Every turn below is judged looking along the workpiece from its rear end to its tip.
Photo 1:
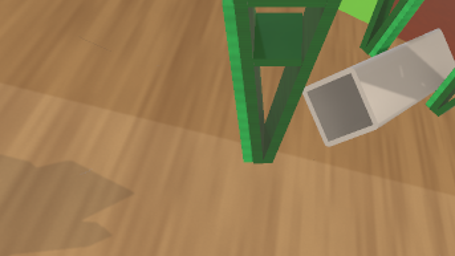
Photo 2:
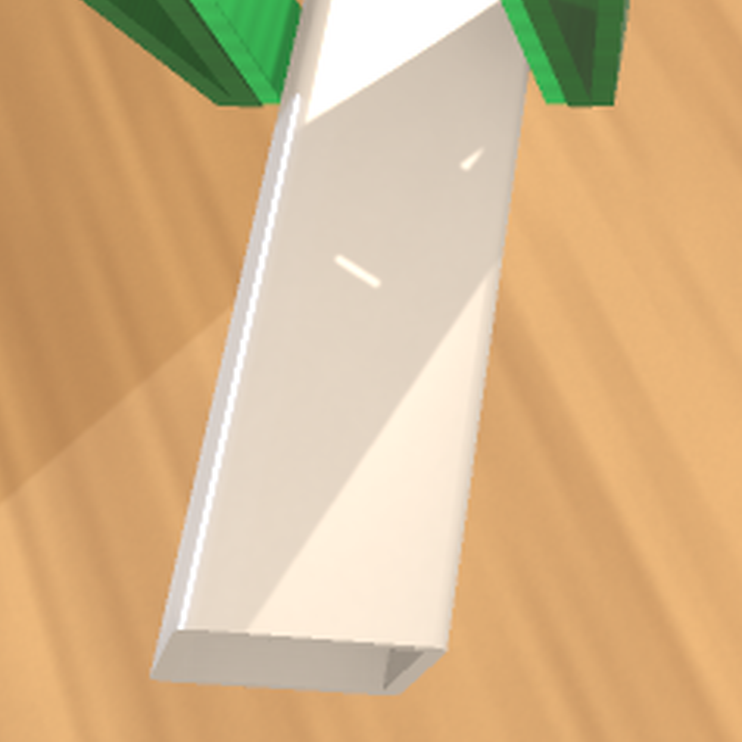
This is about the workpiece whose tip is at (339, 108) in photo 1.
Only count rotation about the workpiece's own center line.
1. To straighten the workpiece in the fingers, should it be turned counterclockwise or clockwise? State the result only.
clockwise

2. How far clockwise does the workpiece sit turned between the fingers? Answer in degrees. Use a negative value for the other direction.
-28
